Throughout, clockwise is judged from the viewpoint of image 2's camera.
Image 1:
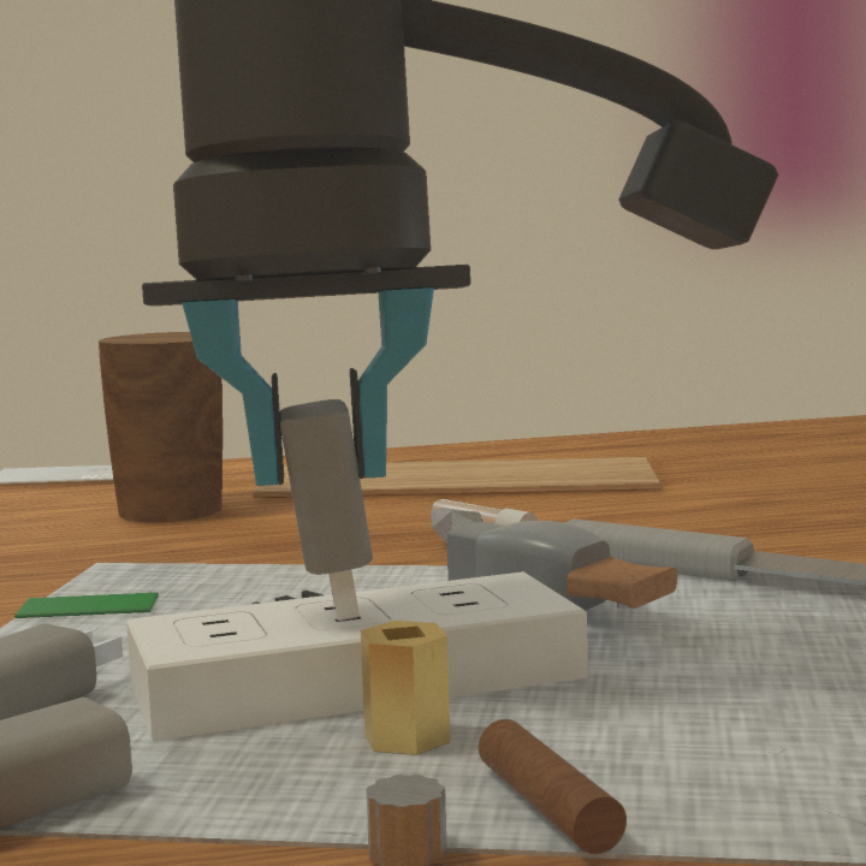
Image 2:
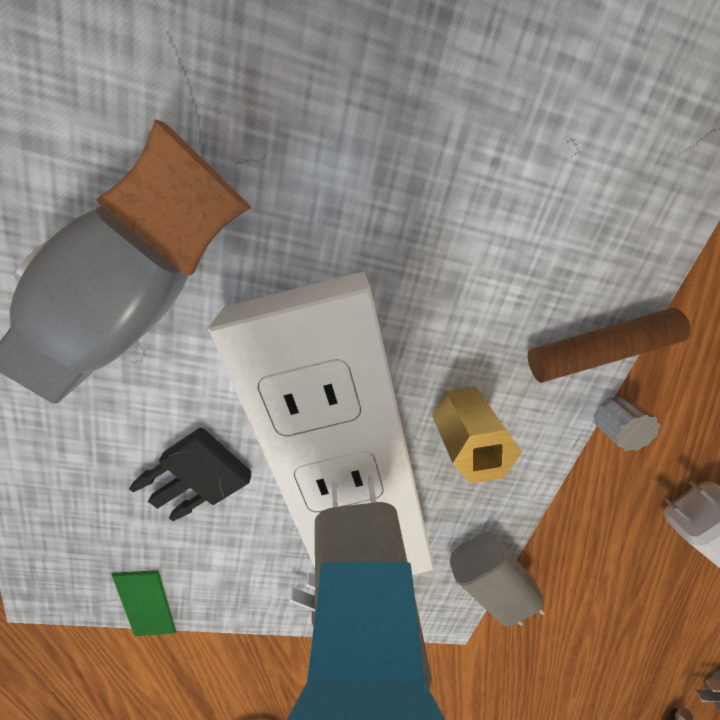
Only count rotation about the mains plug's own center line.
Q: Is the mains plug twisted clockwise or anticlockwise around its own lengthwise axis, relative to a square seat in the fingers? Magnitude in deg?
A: Anticlockwise, 2°
